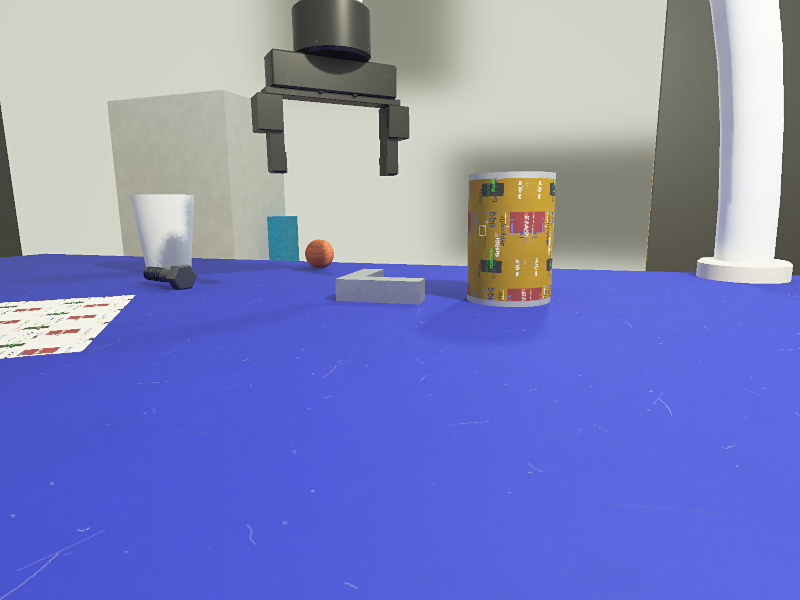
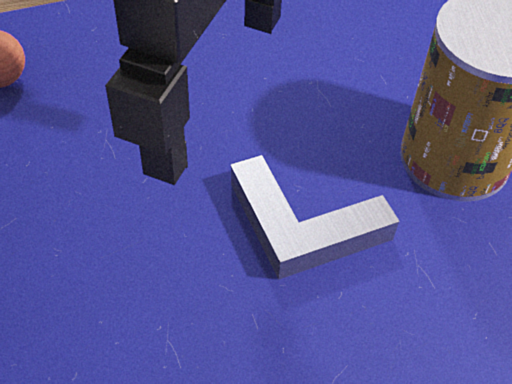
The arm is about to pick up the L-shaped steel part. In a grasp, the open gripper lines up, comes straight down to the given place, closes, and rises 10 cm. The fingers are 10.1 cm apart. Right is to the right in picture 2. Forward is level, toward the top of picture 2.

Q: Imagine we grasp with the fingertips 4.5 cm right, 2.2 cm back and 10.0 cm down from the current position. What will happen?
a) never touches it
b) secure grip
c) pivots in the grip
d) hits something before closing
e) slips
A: b
